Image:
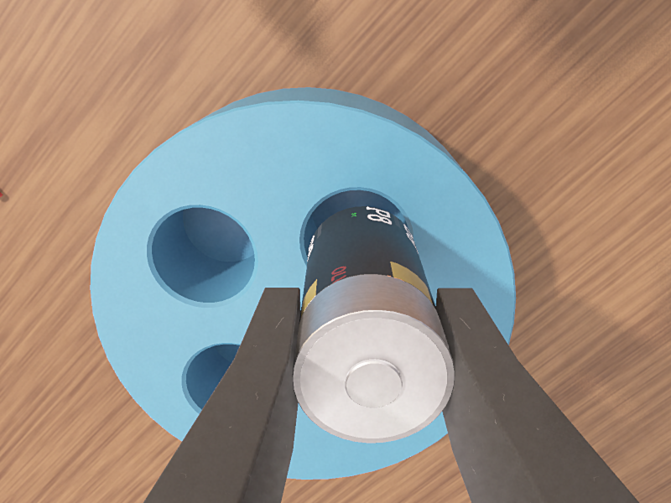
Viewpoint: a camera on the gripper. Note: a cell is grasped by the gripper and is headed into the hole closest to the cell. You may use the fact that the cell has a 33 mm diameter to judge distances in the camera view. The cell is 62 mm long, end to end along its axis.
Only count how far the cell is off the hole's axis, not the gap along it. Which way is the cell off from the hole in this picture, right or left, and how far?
Right, 1.6 mm
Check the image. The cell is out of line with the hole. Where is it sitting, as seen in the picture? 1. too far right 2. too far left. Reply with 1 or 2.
1
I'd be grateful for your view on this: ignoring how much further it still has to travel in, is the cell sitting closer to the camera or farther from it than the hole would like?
farther
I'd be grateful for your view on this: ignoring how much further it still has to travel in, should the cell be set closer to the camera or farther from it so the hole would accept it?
closer
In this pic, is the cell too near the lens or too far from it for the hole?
Too far
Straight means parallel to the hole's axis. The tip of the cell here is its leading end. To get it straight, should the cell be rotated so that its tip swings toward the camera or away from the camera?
Away from the camera
